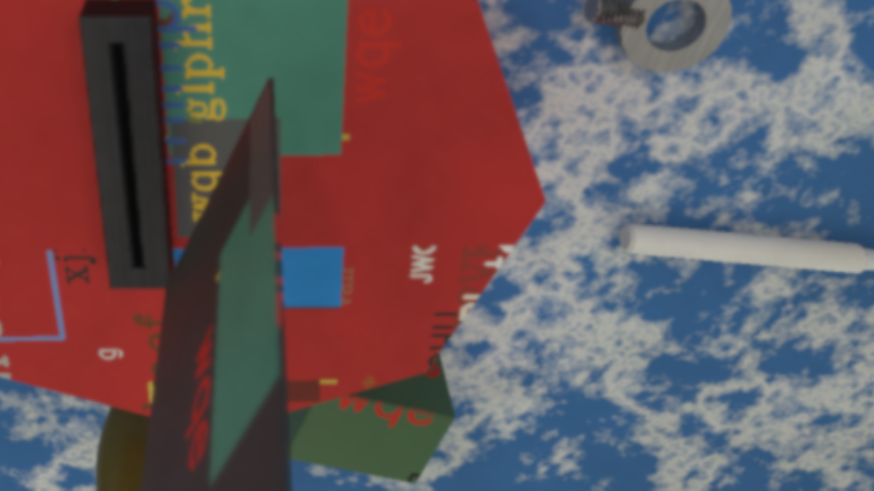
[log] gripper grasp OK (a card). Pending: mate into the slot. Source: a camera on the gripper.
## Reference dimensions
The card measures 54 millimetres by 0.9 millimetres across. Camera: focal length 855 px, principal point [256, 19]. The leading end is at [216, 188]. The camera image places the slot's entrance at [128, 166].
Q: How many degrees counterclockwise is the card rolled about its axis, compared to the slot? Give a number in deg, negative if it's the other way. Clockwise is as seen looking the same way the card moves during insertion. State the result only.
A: -23.2
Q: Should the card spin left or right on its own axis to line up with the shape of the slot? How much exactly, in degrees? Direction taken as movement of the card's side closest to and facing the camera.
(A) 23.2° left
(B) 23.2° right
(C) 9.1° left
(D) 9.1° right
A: A
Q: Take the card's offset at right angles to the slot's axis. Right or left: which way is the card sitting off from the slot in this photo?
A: right
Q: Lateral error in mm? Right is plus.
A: 17.6 mm
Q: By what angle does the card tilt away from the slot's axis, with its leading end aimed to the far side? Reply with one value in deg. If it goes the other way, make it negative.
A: 0.0
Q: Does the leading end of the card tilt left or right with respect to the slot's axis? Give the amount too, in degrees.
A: 0.0°
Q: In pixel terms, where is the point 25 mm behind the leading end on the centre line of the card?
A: [210, 282]
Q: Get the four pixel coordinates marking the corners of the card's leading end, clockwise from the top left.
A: [266, 82], [270, 84], [172, 281], [168, 279]
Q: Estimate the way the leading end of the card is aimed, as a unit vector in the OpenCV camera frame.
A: [-0.01, -0.46, 0.89]
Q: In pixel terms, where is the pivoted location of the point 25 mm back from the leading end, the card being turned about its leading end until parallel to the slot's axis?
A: [210, 282]
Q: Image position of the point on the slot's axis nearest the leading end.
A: [123, 187]
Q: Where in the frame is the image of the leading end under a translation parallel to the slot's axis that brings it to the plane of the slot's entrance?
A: [217, 166]
